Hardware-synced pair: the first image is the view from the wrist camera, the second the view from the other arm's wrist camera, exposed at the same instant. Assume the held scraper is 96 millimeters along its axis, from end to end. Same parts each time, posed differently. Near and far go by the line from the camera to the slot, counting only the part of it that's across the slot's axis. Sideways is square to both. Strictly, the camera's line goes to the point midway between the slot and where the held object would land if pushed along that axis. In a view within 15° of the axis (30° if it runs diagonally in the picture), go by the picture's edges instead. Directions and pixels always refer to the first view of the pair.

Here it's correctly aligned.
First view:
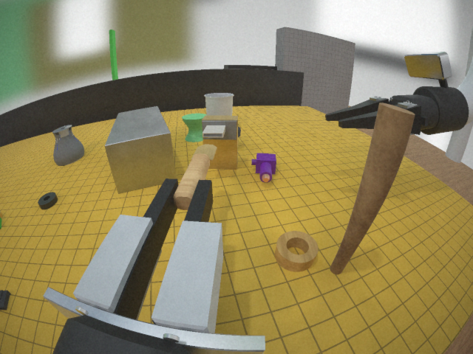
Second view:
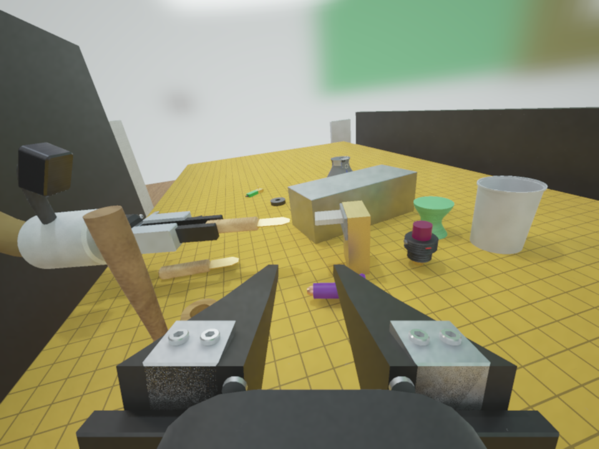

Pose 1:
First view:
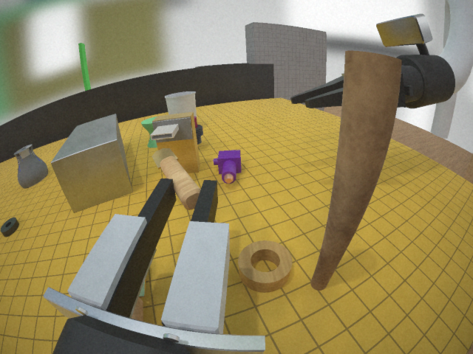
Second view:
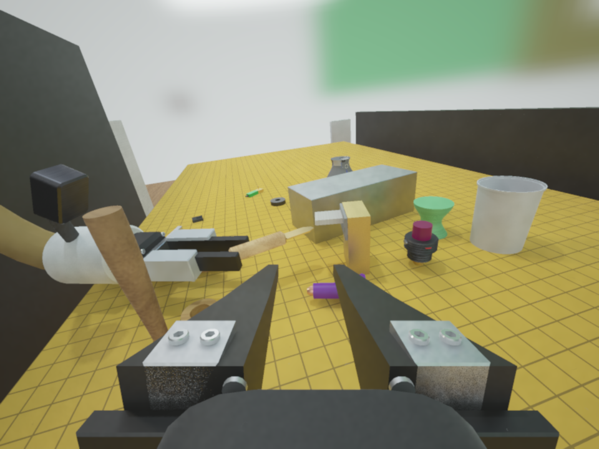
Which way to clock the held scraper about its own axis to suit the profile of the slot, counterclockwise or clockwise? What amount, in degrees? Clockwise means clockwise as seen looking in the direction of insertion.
clockwise, 9°
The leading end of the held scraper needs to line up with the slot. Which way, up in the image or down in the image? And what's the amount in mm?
up, 13 mm
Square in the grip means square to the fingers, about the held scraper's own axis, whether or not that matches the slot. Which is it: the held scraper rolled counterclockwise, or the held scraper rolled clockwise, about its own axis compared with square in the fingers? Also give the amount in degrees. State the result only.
counterclockwise, 12°
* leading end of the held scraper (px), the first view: (159, 150)
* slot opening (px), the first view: (161, 136)
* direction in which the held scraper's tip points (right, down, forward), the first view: [-0.53, -0.43, 0.73]

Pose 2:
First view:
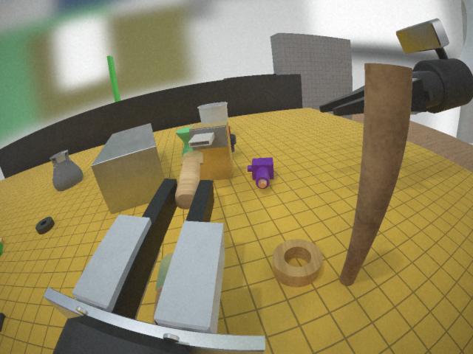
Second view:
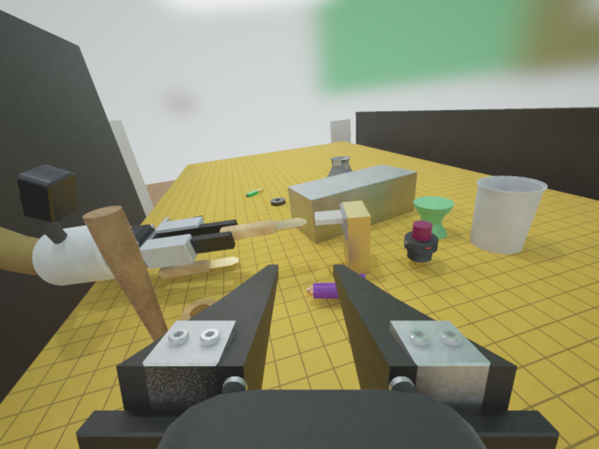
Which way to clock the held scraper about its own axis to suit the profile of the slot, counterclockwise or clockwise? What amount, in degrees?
counterclockwise, 7°
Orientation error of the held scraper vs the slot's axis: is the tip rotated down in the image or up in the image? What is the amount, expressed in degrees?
down, 1°
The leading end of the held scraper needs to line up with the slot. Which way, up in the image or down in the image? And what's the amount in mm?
up, 5 mm
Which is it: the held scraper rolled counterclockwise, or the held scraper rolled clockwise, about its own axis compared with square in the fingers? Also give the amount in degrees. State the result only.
0°
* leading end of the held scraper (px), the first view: (193, 151)
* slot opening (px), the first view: (199, 143)
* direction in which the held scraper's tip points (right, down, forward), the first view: [-0.14, -0.43, 0.89]

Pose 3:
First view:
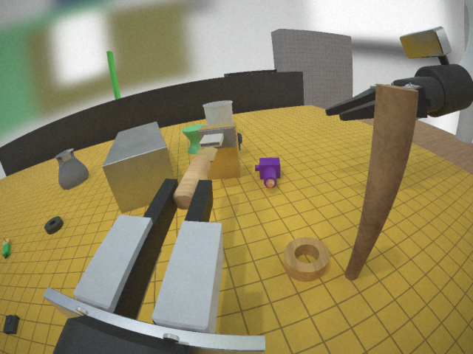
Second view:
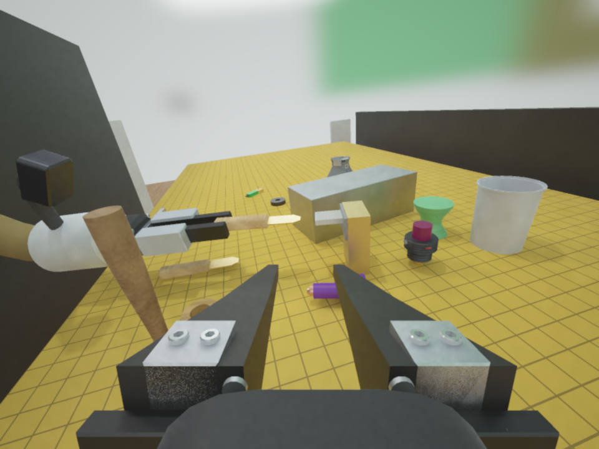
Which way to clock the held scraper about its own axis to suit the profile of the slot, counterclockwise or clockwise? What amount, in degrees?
counterclockwise, 1°
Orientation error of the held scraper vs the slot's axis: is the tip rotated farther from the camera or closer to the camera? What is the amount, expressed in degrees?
0°
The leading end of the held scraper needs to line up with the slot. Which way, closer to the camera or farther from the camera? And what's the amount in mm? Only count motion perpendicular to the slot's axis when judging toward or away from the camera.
farther, 3 mm
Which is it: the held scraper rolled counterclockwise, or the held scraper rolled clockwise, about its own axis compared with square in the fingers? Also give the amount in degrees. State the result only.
counterclockwise, 6°
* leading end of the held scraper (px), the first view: (209, 147)
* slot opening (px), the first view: (210, 144)
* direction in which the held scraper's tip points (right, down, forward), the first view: [0.05, -0.47, 0.88]

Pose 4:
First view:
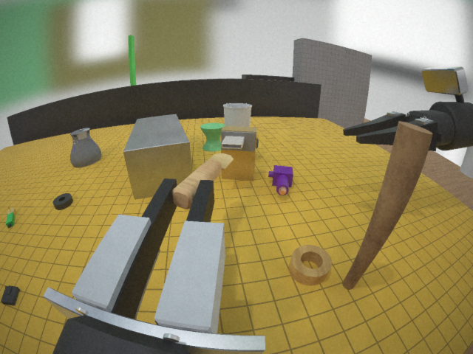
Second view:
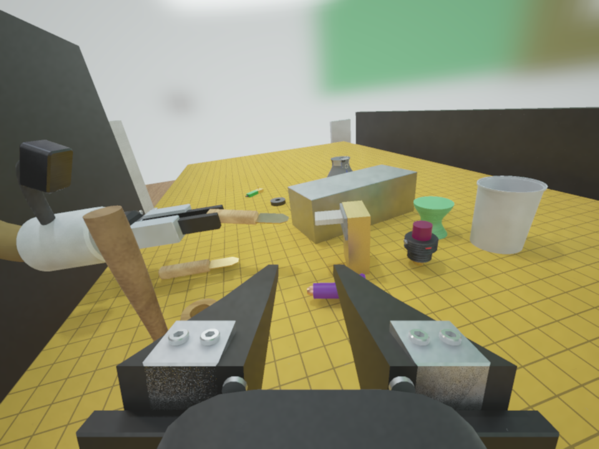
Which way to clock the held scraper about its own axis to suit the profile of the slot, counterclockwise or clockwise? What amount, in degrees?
counterclockwise, 10°
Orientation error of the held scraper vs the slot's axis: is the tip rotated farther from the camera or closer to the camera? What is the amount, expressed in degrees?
farther, 1°
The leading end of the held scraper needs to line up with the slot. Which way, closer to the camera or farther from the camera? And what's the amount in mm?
farther, 1 mm
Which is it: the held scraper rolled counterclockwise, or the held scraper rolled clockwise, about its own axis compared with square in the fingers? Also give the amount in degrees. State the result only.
clockwise, 10°
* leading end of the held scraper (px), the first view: (226, 154)
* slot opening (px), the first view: (231, 146)
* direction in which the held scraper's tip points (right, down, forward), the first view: [0.26, -0.38, 0.89]

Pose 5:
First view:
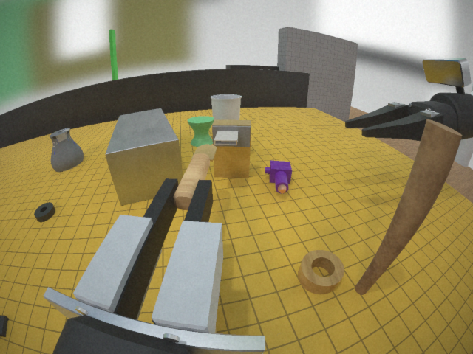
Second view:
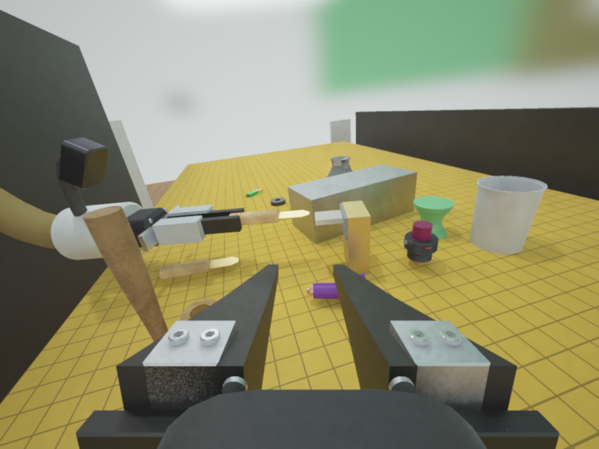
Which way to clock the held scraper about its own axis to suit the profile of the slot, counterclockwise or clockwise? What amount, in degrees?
0°
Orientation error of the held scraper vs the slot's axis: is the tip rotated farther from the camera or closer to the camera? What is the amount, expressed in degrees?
0°
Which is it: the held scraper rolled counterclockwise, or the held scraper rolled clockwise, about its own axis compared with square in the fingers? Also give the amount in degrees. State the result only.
0°
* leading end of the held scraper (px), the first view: (208, 144)
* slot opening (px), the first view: (225, 142)
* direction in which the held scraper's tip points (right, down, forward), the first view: [0.05, -0.51, 0.86]
